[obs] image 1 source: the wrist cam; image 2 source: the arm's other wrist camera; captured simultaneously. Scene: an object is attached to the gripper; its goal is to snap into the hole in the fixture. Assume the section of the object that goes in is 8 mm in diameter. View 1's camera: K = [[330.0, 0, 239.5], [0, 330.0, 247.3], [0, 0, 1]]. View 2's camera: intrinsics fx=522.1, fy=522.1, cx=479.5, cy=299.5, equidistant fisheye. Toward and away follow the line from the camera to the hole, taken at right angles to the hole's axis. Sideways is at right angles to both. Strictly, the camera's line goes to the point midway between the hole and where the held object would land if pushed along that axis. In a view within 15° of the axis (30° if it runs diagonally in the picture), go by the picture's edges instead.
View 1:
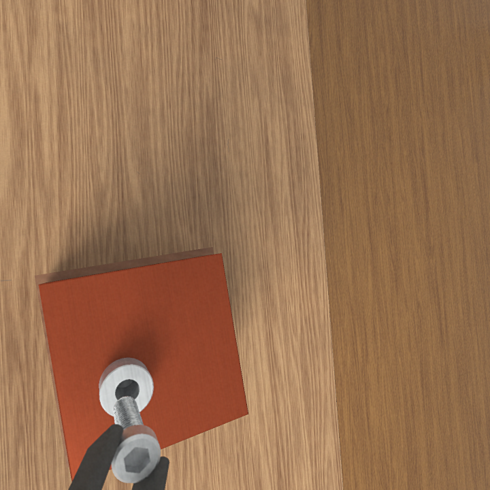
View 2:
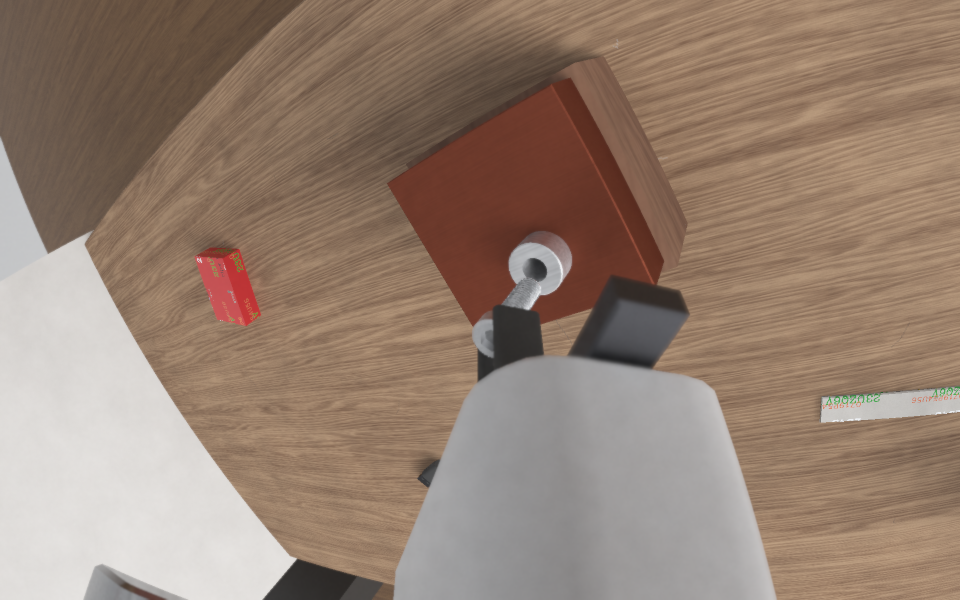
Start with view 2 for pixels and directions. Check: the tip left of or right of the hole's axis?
right

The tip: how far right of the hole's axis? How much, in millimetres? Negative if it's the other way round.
2.4

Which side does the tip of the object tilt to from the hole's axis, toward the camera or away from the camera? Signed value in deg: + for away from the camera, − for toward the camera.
2

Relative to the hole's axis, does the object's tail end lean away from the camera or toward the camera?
toward

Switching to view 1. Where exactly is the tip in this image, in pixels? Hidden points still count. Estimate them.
(125, 407)

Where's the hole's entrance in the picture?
(127, 391)

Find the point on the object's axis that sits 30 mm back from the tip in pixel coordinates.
(135, 454)

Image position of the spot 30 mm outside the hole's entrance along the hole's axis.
(136, 424)

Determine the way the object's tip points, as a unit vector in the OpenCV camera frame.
[-0.41, 0.02, 0.91]

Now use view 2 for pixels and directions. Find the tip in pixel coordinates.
(529, 288)

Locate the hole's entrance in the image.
(534, 270)

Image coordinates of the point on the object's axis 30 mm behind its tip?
(495, 335)

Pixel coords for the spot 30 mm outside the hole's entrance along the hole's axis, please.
(499, 313)

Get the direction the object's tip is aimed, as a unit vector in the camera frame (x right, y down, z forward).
[0.39, -0.45, 0.80]

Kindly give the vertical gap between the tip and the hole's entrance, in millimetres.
10.8 mm

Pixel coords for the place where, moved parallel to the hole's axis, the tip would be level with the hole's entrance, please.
(540, 273)

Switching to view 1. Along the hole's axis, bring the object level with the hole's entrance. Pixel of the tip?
(122, 396)
